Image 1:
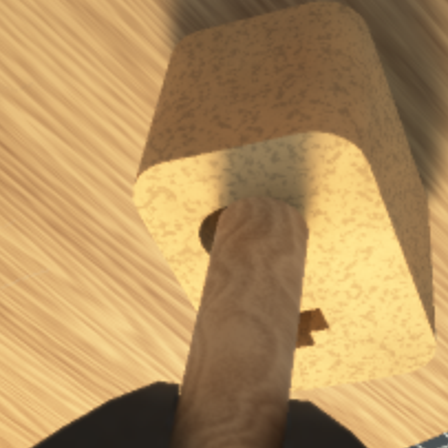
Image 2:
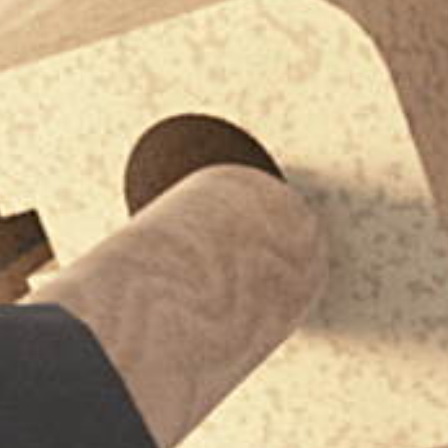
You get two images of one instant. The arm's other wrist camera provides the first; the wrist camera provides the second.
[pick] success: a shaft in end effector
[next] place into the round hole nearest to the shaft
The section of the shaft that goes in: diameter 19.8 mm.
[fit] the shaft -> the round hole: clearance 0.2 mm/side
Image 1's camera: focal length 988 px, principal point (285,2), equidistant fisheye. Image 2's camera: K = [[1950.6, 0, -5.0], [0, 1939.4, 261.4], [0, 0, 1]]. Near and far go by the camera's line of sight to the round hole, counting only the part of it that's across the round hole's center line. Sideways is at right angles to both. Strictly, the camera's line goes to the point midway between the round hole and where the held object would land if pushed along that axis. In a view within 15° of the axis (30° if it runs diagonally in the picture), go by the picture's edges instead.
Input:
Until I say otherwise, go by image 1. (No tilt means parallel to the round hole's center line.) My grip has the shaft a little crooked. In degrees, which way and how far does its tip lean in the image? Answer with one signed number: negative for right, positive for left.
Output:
-2°

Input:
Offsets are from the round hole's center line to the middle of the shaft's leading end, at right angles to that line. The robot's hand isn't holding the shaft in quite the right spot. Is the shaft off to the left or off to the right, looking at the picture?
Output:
It's off to the right.

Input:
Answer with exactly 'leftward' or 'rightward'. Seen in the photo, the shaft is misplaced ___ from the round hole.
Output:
rightward

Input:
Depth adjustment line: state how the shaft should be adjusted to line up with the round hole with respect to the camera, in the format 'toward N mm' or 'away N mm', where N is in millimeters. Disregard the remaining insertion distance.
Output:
away 5.5 mm

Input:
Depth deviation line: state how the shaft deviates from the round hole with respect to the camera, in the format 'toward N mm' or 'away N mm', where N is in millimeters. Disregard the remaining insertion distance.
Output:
toward 5.5 mm

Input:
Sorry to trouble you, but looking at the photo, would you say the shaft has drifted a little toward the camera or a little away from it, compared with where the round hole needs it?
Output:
toward
